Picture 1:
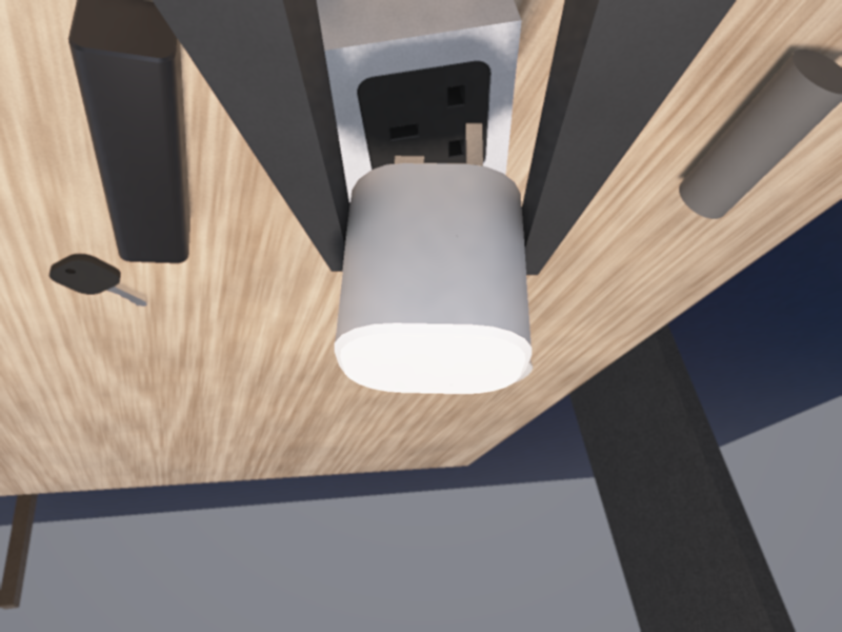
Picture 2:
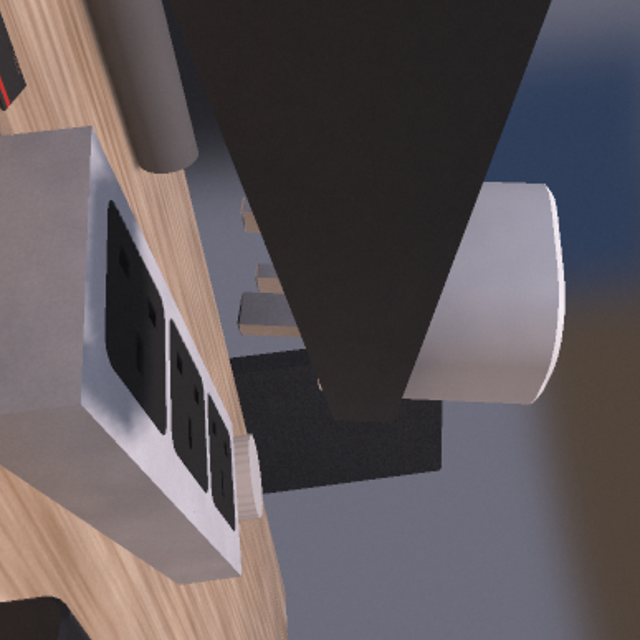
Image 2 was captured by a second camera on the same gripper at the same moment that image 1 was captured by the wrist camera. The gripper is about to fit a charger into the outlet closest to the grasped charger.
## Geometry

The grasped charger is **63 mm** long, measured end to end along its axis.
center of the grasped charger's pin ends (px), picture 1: (436, 160)
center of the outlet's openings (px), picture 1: (427, 128)
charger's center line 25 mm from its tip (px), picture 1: (435, 233)
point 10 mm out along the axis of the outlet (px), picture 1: (432, 151)
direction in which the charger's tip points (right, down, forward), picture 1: [0.03, -0.88, 0.47]
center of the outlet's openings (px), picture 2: (139, 325)
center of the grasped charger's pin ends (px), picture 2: (245, 283)
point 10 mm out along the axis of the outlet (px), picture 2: (183, 319)
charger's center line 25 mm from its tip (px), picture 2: (362, 288)
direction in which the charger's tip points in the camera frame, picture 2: [-1.00, -0.04, 0.03]
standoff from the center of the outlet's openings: 26.2 mm
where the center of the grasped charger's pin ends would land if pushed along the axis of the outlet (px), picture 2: (122, 298)
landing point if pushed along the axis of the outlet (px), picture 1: (421, 96)

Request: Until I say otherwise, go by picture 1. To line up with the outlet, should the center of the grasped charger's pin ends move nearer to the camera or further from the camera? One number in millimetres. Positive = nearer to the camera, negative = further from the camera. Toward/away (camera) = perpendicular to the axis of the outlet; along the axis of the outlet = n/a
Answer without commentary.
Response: -13.0

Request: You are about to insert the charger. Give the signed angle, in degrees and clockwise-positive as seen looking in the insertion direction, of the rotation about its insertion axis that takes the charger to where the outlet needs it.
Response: -2.7°

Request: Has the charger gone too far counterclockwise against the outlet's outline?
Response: No

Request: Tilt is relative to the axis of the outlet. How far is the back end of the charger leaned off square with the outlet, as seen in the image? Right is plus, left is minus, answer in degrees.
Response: -10.6°

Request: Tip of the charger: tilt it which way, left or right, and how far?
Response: 10.6° to the left

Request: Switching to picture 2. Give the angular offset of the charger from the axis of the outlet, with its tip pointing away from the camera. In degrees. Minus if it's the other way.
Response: 5.5
